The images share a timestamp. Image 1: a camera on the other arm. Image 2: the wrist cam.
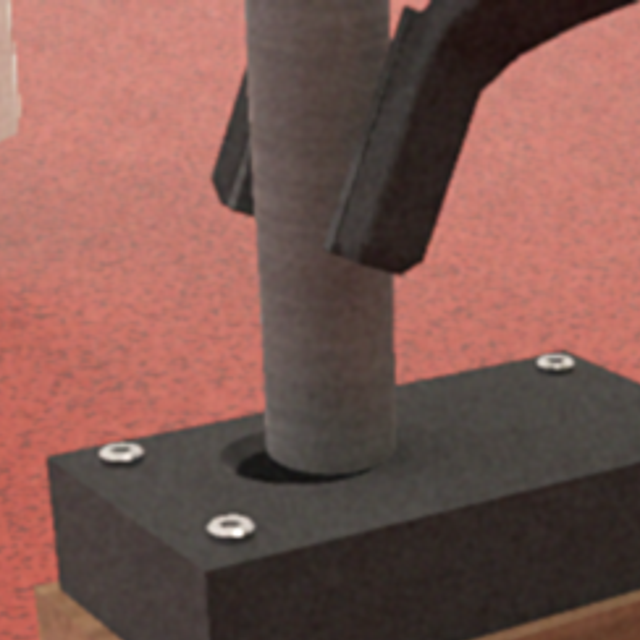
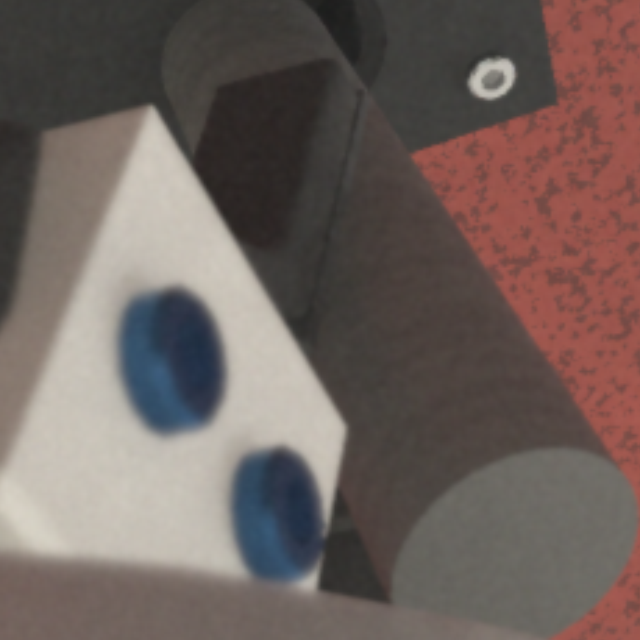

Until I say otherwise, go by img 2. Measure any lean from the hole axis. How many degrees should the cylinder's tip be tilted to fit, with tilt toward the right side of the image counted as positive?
3°

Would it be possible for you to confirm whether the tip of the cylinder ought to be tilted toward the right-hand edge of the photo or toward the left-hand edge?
It ought to be tilted toward the right-hand edge.

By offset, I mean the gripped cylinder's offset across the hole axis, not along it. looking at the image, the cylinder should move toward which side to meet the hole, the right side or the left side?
the right side

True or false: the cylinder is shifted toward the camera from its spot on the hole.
True

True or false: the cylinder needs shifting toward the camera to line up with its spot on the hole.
False

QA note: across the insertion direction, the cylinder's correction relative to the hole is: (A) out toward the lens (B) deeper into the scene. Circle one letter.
B

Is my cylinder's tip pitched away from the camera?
Yes.
